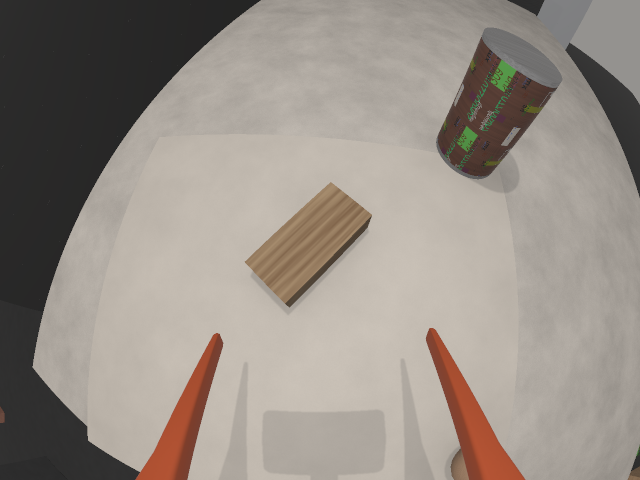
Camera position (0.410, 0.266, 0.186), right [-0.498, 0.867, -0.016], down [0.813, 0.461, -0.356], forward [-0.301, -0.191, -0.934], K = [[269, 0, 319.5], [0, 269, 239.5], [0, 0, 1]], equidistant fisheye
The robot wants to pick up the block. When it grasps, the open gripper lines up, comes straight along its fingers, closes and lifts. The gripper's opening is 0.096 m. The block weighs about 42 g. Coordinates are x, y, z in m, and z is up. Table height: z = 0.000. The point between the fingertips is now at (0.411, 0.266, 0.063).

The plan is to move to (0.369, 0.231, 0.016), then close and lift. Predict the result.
It's held firmly, and lifts cleanly.

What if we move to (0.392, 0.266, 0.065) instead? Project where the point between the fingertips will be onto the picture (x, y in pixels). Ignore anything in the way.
(345, 303)

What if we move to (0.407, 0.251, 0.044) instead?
(302, 320)
